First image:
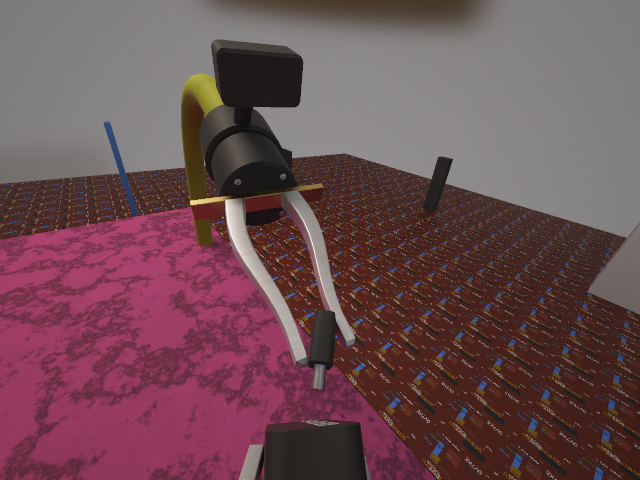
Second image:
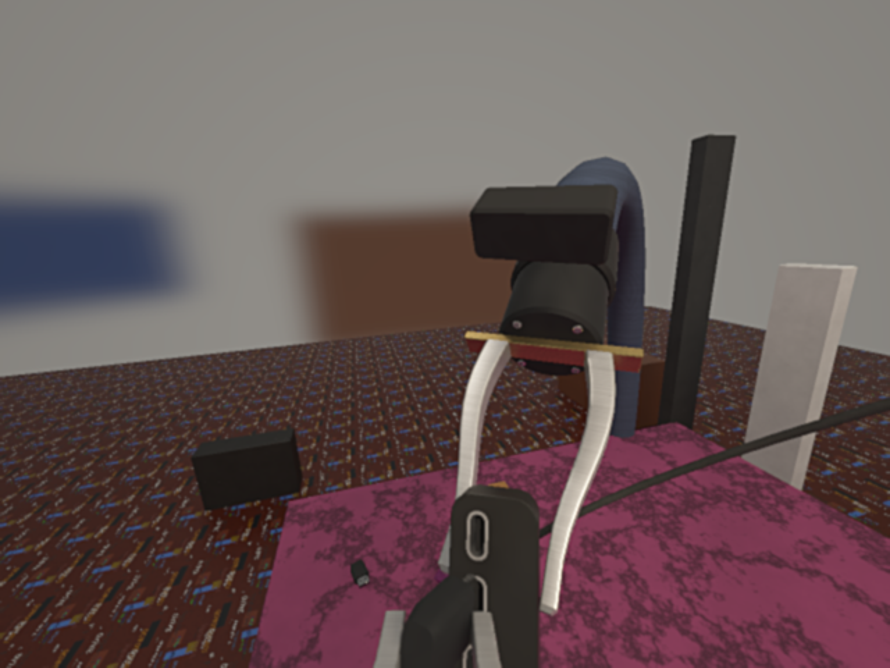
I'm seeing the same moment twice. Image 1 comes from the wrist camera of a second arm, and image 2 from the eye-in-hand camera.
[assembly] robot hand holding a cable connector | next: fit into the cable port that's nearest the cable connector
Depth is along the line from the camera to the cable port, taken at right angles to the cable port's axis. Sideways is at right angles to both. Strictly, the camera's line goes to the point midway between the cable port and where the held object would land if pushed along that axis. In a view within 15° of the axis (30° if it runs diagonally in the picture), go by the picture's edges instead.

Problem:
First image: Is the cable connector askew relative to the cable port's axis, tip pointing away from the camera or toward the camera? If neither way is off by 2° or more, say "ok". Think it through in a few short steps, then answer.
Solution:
If it were straight, the cable connector would be seen about 93° from end-on
It's seen about 94° from end-on
Its back end leans 94 - 93 = 1° away from the camera, so its tip points toward the camera
Answer: ok

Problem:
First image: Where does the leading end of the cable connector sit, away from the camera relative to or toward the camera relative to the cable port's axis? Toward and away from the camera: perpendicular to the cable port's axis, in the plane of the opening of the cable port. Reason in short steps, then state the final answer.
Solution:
The first image: tip at (317, 391), cable port at (316, 422)
The second image: tip at (469, 597), cable port at (475, 601)
Let g be the gap along the axis, d the offset away from the first image's camera, and s the offset to the right in the first image
s ≈ 0.9 mm
In the first image it looks 11.5 mm out along the axis: 1.0 g + 0.03 d = 11.5
In the second image it looks -0.1 mm out along the axis: 0.48 g + 0.85 d + 0.2 s = -0.1
Solving: g = 11.7 mm, d = -6.9 mm
Answer: toward

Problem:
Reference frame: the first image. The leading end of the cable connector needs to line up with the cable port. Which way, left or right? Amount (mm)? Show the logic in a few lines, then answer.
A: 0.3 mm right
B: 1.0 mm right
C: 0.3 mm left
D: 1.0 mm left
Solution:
Tip at (317, 391), cable port at (316, 422)
Gap along the axis ≈ 11.8 mm
Pushed straight in, it lands at (318, 422)
Its miss has a component of 2.2 px right
Scale that way ≈ 2.28 px/mm
Offset = 2.2 / 2.28 = 1.0 mm
Answer: D

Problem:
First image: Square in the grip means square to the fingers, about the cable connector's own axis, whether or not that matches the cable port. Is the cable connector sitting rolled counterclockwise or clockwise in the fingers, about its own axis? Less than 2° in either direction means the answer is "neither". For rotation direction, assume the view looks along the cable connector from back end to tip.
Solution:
clockwise

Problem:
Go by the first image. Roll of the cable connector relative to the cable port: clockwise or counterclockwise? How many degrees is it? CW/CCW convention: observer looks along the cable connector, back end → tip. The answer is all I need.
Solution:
clockwise, 6°

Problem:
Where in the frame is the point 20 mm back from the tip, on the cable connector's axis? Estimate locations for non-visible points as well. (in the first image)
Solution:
(322, 344)

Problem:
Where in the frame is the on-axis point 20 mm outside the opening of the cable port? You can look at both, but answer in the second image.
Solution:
(462, 634)

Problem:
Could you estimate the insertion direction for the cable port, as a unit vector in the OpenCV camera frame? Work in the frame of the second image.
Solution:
[0.30, 0.19, 0.94]

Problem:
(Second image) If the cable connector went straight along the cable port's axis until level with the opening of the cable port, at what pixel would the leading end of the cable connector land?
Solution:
(476, 581)

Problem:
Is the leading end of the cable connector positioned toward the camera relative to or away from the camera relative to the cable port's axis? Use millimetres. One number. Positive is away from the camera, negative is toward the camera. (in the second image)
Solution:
-6.5
